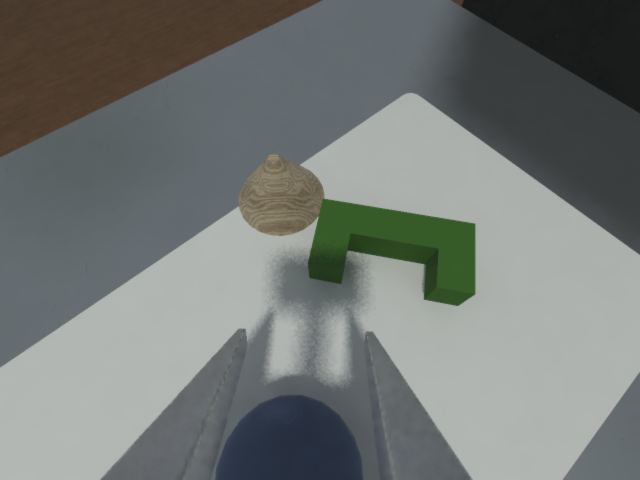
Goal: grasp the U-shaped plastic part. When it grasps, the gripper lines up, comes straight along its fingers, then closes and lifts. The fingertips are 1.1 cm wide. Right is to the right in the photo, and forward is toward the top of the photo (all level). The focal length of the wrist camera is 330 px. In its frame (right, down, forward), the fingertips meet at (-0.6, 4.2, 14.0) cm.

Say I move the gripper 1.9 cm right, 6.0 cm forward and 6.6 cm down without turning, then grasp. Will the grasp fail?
No.

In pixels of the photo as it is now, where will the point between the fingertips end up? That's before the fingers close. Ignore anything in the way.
(340, 262)

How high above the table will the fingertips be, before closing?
2.3 cm

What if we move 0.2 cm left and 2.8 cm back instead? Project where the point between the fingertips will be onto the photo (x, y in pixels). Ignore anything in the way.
(298, 413)

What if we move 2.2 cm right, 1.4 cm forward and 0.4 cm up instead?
(357, 303)

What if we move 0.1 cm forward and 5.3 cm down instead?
(310, 351)
